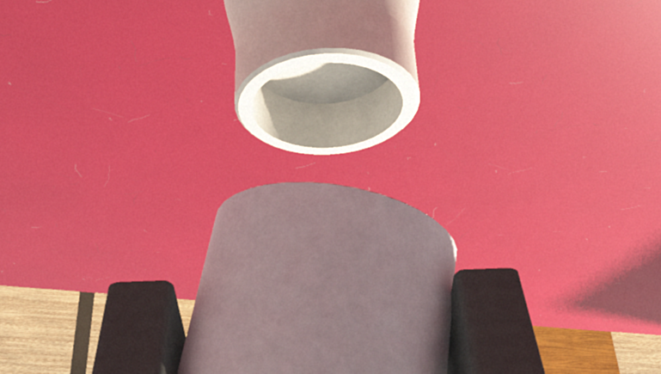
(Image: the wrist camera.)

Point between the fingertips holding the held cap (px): [315, 316]
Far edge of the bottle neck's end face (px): [329, 154]
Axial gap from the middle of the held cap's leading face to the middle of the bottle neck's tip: 23.9 mm
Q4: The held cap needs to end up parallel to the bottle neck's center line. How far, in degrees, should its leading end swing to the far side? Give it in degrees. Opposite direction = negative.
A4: 0
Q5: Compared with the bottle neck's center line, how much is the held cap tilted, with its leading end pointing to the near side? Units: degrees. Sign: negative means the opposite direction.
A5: 0
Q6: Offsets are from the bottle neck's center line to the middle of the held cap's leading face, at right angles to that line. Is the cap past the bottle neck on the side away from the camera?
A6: No
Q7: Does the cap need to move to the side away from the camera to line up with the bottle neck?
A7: Yes
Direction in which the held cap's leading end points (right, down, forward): [0.16, -0.86, 0.48]
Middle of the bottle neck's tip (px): [327, 108]
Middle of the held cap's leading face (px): [334, 240]
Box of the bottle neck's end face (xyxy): [238, 54, 416, 153]
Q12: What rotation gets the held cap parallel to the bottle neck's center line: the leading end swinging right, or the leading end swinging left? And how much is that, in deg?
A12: Left, 11°
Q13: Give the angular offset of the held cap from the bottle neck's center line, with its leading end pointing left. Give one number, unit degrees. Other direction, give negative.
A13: -11
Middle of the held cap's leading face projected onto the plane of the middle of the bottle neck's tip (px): [327, 97]
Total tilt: 11°
